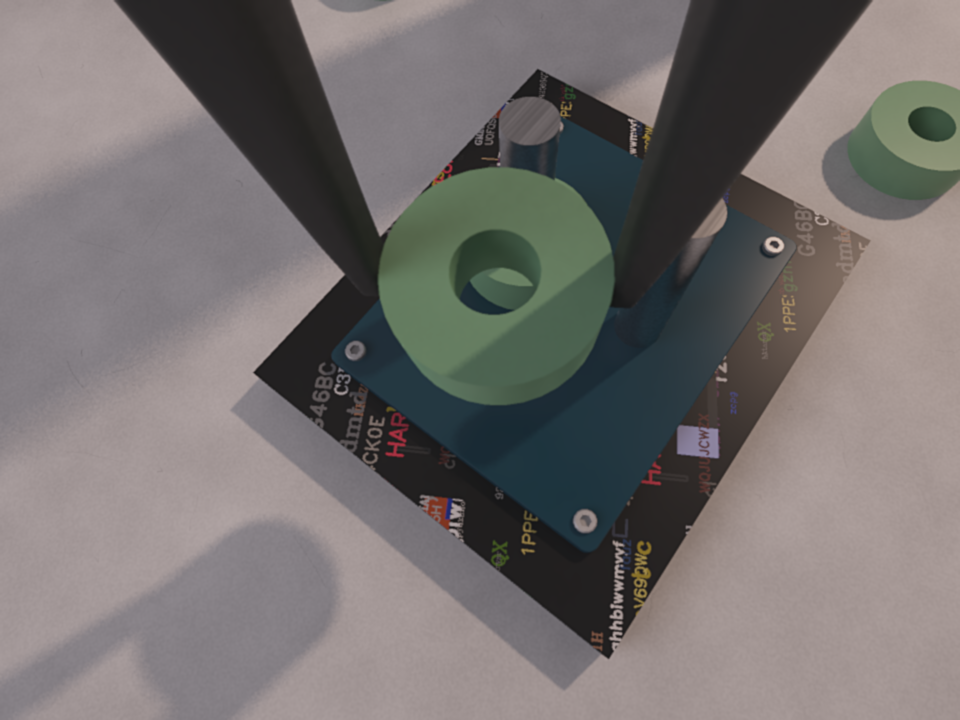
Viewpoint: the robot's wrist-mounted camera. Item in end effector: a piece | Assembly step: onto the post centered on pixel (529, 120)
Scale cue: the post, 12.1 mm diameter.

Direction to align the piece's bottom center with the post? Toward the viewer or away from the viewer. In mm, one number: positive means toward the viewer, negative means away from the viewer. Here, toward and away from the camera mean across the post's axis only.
-41.8

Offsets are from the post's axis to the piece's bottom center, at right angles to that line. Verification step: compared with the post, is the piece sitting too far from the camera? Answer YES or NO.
NO

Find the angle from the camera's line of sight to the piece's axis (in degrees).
20.5

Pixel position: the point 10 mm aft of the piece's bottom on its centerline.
(495, 281)

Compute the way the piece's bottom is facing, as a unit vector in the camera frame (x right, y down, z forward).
[0.07, 0.26, 0.96]

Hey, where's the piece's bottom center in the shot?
(498, 305)

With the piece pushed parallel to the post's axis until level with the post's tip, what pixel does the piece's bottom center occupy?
(499, 313)

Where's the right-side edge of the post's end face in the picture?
(560, 119)

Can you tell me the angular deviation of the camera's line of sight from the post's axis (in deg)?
43.5

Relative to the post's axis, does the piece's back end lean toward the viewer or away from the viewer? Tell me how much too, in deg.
6.4 degrees toward

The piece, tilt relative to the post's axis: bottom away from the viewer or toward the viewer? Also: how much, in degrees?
6.4 degrees away
